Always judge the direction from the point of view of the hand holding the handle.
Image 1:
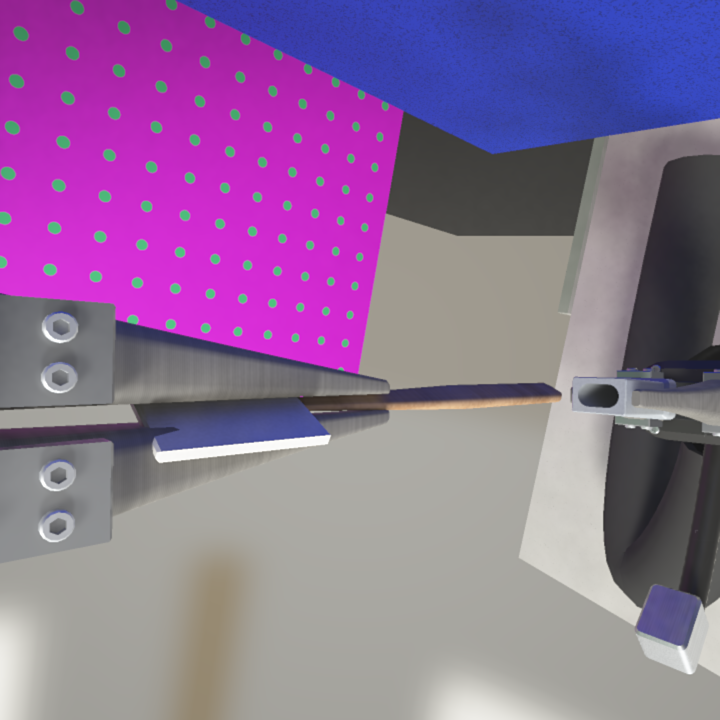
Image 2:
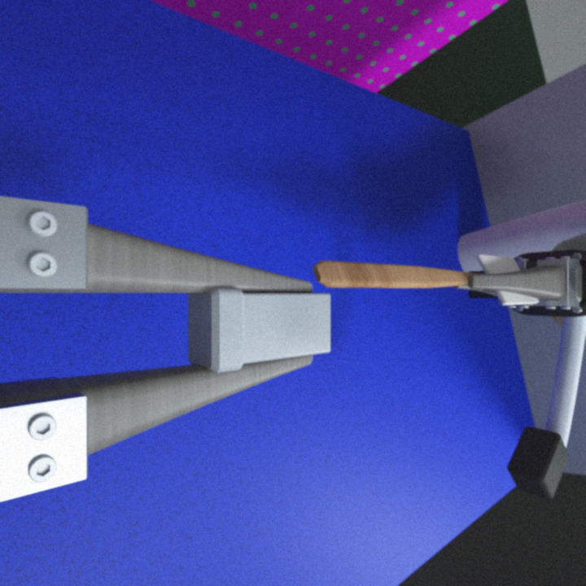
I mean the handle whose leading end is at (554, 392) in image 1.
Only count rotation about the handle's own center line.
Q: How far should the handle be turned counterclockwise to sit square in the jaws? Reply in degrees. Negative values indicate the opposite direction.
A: 29
